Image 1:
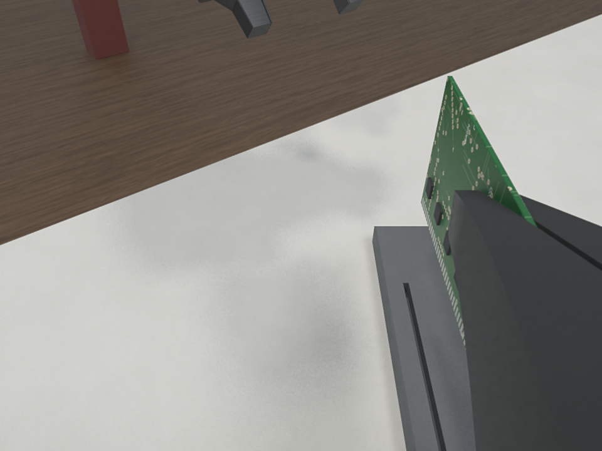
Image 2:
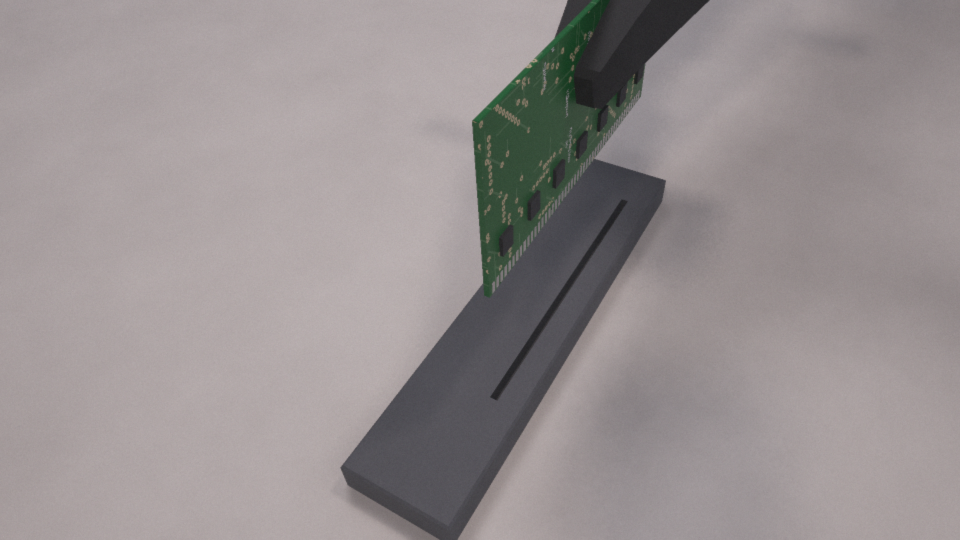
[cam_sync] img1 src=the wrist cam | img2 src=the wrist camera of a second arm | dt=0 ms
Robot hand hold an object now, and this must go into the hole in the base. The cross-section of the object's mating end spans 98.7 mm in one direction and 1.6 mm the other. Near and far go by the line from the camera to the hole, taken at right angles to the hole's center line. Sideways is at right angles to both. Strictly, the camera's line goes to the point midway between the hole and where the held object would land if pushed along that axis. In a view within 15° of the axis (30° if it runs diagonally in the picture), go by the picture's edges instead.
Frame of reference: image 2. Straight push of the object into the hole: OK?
Yes. It's lined up and straight, so slide it straight in.
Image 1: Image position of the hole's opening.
(428, 384)
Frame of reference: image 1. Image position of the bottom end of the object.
(453, 304)
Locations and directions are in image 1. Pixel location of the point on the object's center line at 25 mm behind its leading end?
(473, 244)
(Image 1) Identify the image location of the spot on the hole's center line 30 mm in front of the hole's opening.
(444, 335)
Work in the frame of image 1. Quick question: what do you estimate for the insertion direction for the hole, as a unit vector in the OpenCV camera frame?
[0.00, 0.75, 0.66]
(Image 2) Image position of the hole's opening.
(567, 286)
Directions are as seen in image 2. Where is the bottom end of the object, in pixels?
(573, 182)
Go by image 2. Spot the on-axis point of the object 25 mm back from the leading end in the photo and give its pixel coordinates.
(578, 106)
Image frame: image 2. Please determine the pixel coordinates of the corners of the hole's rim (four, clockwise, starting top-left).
(619, 201), (626, 203), (500, 396), (492, 392)
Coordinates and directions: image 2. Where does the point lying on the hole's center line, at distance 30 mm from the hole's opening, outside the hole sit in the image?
(571, 220)
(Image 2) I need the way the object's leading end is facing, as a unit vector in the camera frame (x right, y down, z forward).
[0.05, 0.69, 0.73]
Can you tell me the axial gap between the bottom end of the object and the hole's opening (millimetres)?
45.2
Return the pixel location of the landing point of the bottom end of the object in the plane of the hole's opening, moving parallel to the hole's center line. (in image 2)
(567, 287)
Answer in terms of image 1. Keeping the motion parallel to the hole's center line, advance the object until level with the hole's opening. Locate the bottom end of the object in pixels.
(427, 383)
